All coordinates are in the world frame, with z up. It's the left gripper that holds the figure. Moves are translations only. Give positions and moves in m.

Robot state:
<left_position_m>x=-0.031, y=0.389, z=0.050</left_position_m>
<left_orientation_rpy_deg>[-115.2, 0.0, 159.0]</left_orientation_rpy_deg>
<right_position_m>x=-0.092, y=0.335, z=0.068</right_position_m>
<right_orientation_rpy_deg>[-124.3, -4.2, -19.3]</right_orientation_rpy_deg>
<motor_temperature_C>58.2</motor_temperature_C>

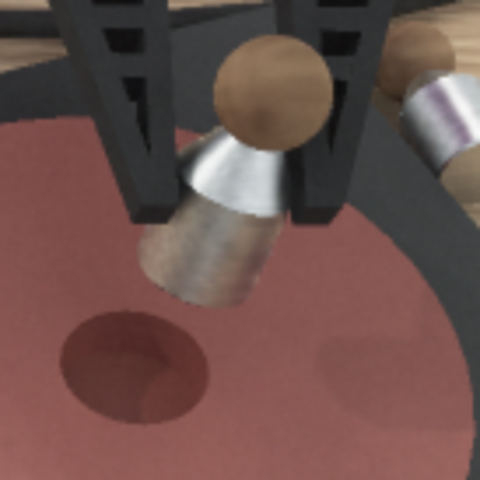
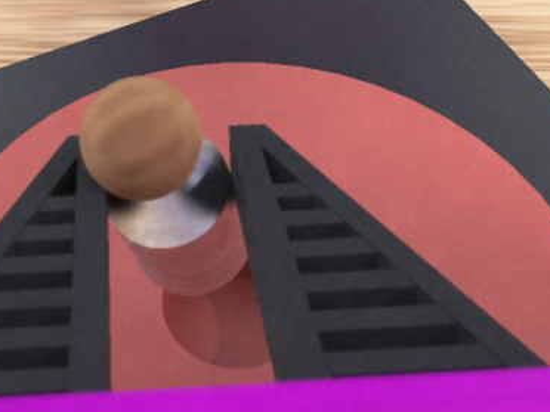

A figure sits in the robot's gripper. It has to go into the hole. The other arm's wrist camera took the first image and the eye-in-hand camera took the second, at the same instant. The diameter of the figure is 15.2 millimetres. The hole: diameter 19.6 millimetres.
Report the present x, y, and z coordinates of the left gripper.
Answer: x=-0.031, y=0.389, z=0.050
